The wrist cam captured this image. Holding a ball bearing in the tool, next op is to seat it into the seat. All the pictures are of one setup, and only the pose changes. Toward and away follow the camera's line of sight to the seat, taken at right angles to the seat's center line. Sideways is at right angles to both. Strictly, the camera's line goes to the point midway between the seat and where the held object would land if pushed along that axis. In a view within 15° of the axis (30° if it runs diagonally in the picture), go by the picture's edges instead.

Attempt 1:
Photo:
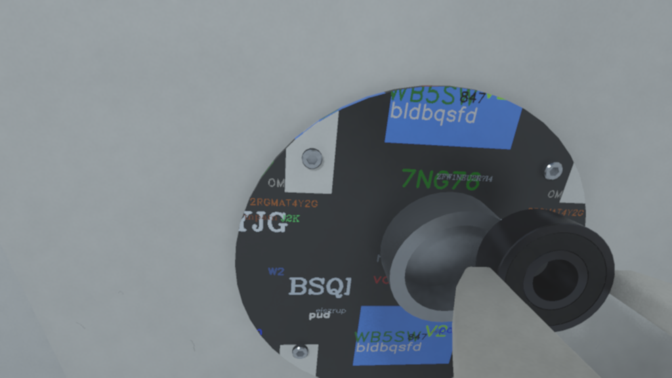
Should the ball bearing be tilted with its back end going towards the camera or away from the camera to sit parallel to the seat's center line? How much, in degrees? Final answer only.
Away, 11°
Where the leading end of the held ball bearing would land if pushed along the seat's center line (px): (519, 250)
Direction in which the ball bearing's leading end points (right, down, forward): [-0.02, -0.23, 0.97]

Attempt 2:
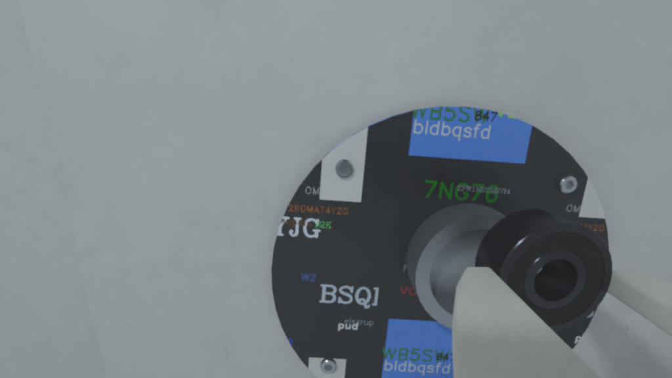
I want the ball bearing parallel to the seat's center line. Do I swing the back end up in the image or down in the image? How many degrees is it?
Down, 2°
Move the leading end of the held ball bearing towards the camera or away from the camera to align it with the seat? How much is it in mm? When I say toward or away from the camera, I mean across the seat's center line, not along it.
Towards, 0.6 mm
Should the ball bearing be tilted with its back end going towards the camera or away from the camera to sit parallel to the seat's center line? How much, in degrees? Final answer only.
Towards, 3°
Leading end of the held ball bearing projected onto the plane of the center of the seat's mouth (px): (511, 248)
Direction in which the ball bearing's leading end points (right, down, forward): [-0.08, -0.23, 0.97]

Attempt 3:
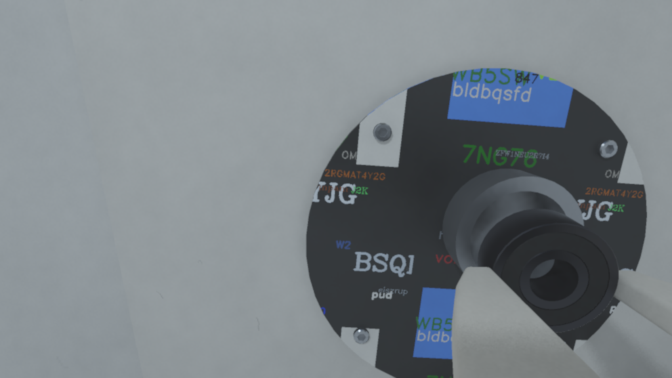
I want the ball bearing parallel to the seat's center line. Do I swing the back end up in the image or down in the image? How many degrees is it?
Up, 4°
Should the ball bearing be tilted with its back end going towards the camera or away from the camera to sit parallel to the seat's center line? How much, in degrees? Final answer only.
Away, 6°
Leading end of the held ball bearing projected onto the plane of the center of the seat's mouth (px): (515, 246)
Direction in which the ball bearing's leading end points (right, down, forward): [0.11, -0.23, 0.97]

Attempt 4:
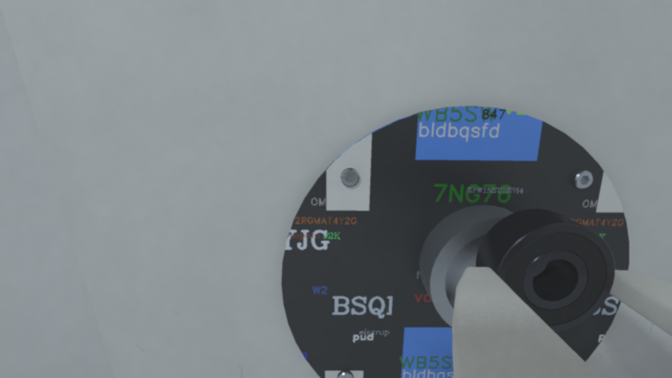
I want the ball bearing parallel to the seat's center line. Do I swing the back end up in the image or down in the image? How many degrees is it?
0°
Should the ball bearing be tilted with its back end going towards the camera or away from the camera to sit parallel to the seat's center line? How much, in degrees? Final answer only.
0°
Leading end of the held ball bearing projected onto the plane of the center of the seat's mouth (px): (520, 253)
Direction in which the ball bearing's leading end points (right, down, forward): [-0.02, -0.23, 0.97]

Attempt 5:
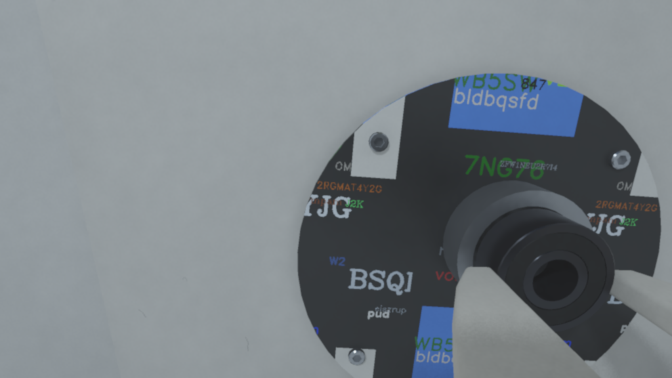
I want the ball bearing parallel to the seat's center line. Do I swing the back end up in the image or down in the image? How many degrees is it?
0°
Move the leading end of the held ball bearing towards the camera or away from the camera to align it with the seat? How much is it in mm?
0.0 mm
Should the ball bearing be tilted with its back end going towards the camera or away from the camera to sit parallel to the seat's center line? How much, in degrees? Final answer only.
0°
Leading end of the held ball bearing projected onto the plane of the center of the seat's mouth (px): (526, 257)
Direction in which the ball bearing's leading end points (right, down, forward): [-0.02, -0.23, 0.97]

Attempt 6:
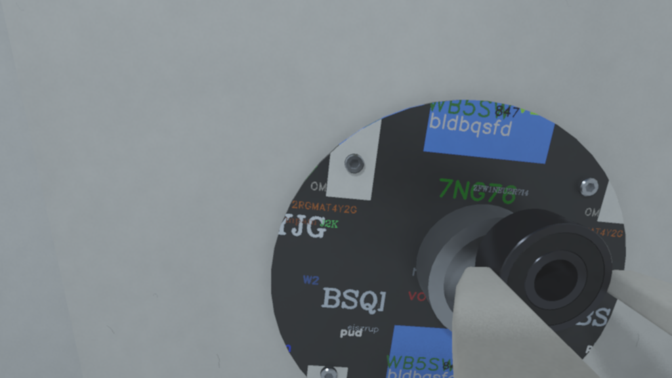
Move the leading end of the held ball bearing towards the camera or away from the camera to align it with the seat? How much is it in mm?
Towards, 0.6 mm
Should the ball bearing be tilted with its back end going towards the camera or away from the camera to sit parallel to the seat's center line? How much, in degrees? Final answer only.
Towards, 2°
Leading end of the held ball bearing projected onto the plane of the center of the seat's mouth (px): (523, 257)
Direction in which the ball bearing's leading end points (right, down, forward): [-0.08, -0.24, 0.97]

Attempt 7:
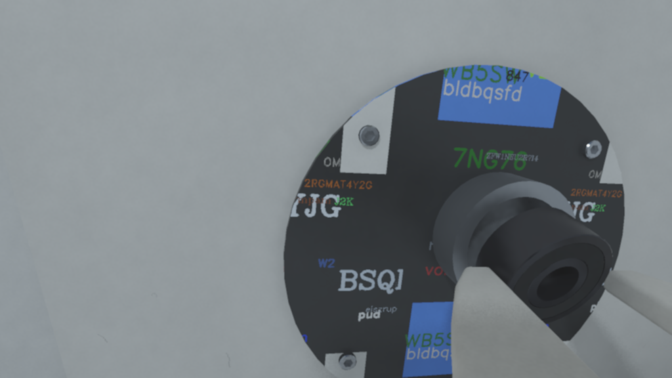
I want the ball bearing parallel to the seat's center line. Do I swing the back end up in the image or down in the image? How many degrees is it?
Up, 12°
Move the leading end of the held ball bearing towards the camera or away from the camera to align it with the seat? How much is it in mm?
Away, 0.3 mm
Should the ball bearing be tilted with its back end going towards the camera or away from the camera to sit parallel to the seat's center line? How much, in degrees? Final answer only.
Towards, 10°
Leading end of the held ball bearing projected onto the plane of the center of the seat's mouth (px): (516, 247)
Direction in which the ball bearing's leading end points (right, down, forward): [-0.20, -0.48, 0.85]
